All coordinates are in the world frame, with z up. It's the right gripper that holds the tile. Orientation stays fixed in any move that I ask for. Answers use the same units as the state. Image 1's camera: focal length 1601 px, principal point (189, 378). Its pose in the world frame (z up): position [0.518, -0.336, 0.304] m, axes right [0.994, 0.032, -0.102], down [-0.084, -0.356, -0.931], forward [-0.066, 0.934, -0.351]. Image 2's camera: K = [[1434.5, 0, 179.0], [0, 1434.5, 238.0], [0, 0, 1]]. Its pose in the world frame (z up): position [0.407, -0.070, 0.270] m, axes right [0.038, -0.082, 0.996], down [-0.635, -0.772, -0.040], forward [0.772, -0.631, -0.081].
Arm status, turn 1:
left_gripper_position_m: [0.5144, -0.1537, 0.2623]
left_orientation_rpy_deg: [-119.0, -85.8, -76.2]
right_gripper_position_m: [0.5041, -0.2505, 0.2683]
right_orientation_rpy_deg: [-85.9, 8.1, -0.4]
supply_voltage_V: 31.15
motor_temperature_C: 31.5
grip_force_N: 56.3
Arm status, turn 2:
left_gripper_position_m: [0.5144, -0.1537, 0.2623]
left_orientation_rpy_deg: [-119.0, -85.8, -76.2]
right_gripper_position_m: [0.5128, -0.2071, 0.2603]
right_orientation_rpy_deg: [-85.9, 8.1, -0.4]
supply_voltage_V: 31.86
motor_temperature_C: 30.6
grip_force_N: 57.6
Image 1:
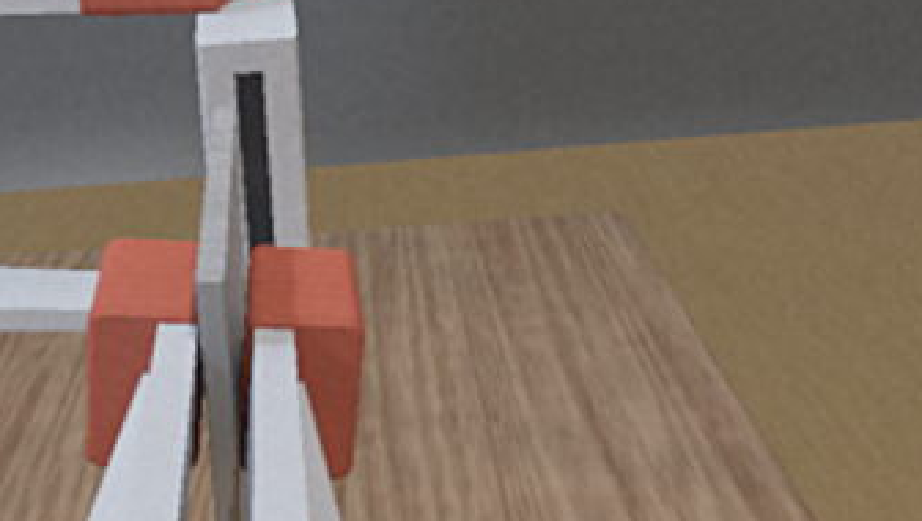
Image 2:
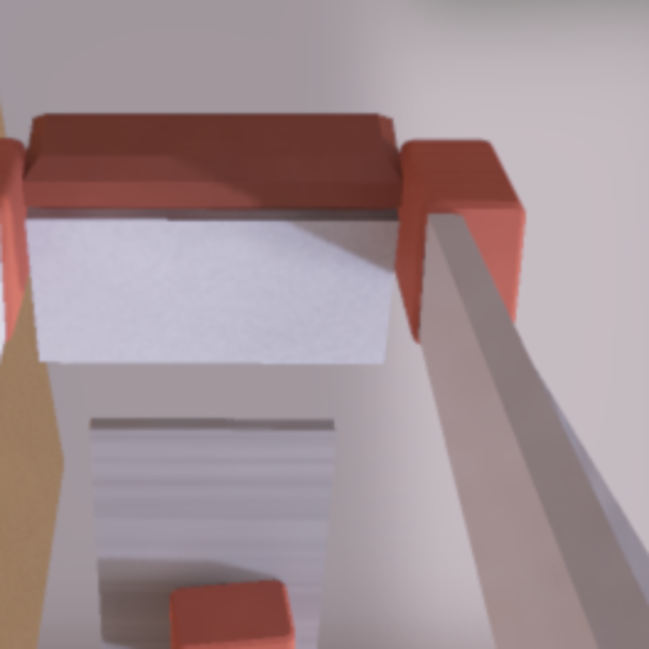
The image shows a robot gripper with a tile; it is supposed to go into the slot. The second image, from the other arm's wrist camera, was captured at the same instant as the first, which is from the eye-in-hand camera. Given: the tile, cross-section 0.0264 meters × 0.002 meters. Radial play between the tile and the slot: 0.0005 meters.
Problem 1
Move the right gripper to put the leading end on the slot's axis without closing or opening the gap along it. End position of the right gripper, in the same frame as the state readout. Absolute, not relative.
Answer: [0.5154, -0.2071, 0.2600]
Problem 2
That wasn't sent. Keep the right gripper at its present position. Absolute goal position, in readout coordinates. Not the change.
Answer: [0.5128, -0.2071, 0.2603]
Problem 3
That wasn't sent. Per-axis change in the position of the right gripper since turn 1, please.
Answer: [0.0087, 0.0434, -0.0080]
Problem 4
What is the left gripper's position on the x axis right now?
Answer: 0.5144
